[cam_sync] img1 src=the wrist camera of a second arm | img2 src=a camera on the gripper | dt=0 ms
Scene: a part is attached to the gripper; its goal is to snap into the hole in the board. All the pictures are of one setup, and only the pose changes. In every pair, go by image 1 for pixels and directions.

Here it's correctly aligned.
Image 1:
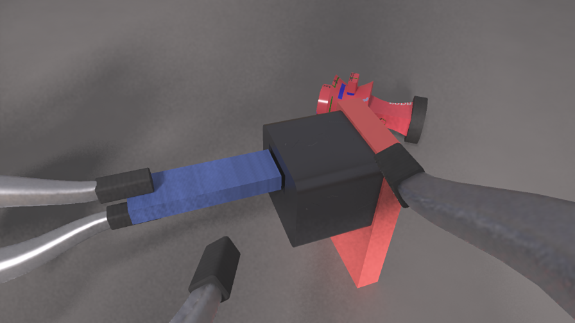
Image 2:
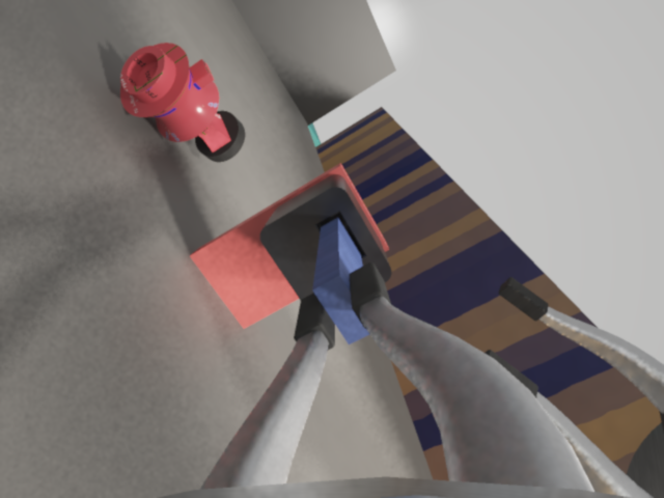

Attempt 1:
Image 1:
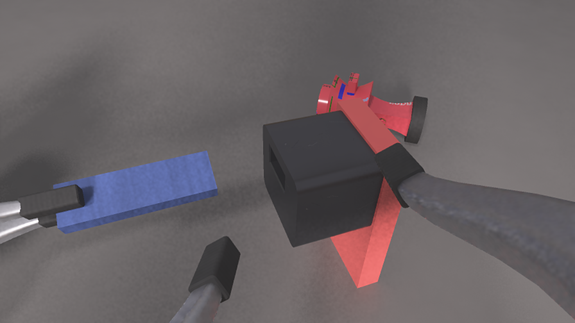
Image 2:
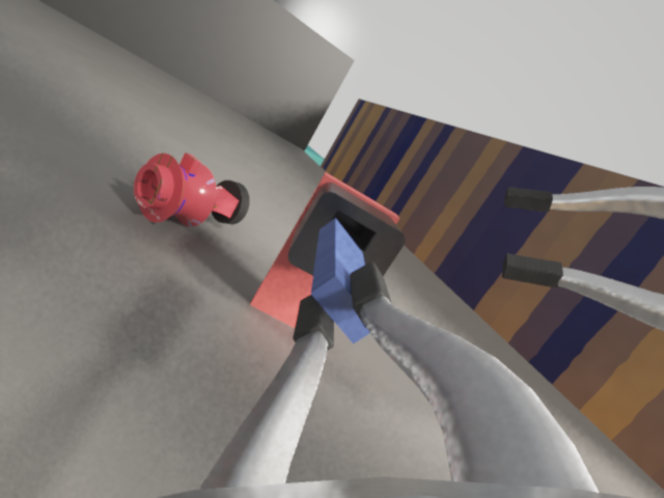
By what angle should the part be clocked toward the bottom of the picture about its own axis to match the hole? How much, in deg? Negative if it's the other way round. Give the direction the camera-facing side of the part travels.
-23
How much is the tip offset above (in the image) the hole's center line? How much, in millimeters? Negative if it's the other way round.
4.3
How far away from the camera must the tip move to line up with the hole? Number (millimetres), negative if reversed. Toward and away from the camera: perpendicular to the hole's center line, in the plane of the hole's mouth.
-4.8
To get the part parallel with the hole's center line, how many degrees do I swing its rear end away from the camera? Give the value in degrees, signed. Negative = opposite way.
-1

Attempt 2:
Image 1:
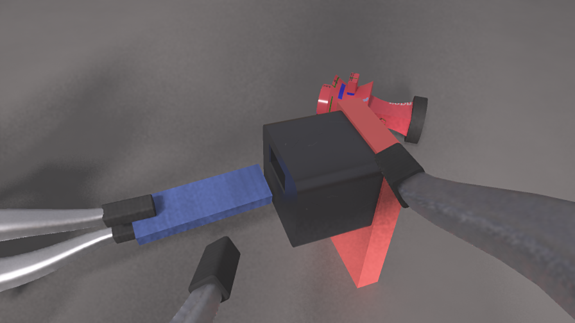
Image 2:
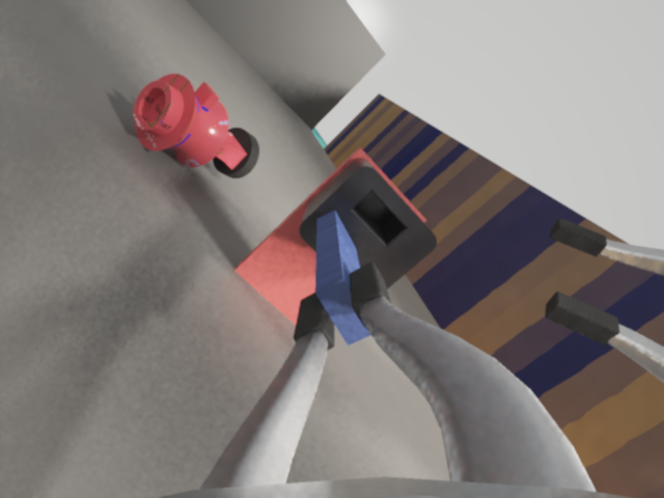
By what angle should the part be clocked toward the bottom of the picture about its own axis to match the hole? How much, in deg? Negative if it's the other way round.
-16
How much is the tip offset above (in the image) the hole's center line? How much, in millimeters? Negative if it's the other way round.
-5.8
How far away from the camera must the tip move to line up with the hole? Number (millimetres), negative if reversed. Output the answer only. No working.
-18.1
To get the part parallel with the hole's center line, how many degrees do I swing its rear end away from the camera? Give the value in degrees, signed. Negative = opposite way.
2

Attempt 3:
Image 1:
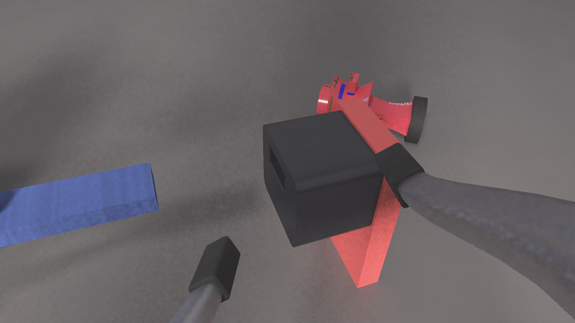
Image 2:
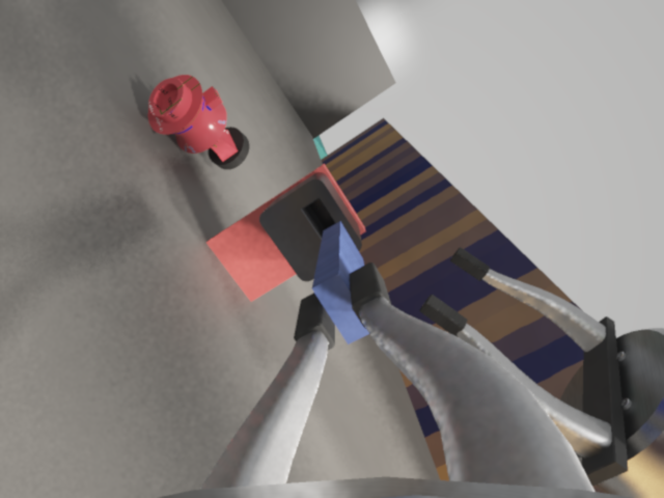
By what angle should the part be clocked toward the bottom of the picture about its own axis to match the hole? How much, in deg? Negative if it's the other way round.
-2
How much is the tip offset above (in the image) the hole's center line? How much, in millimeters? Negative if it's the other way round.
3.9
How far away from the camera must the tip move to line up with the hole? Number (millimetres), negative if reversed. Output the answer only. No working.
11.7
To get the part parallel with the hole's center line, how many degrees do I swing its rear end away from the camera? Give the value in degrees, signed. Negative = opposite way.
0
